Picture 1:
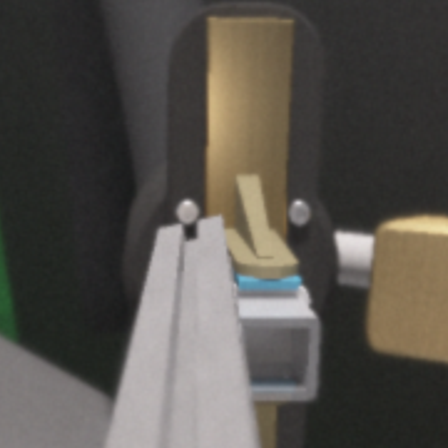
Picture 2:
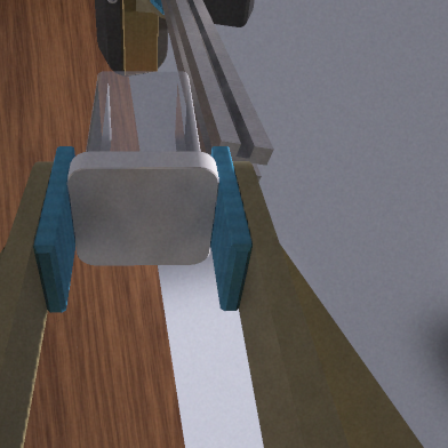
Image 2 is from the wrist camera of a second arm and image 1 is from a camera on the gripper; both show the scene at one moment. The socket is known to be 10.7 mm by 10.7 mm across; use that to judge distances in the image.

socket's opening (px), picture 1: (276, 359)
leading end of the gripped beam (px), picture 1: (196, 253)
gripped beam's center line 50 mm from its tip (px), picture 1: (195, 333)
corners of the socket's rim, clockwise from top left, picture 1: (245, 327), (310, 327), (306, 390), (243, 390)
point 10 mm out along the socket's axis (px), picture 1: (284, 374)
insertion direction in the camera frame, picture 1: [-0.05, -0.35, 0.94]
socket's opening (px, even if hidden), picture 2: (143, 109)
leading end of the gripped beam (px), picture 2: (238, 167)
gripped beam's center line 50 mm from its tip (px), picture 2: (199, 53)
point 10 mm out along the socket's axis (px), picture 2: (143, 78)
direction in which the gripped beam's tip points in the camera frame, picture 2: [0.06, 0.55, -0.83]
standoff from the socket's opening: 1 mm
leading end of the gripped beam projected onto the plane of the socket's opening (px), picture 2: (239, 171)
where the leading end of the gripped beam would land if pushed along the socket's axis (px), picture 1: (196, 252)
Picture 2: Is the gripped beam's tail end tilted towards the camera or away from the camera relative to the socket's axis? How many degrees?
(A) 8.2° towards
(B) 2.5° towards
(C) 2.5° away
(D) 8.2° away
C
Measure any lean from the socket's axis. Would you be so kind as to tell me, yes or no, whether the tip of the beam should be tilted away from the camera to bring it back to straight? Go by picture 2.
Yes
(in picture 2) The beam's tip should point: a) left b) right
a
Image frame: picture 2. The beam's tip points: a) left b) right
b
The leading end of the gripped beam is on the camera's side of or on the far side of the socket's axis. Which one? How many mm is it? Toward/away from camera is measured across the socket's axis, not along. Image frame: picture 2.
far side, 16 mm
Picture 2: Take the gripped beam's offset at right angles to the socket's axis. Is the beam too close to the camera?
No.
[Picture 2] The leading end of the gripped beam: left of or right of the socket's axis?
right
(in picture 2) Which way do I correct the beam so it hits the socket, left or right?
left
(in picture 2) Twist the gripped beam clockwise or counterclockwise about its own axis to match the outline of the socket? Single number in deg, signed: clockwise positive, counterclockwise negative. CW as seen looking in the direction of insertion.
12.7
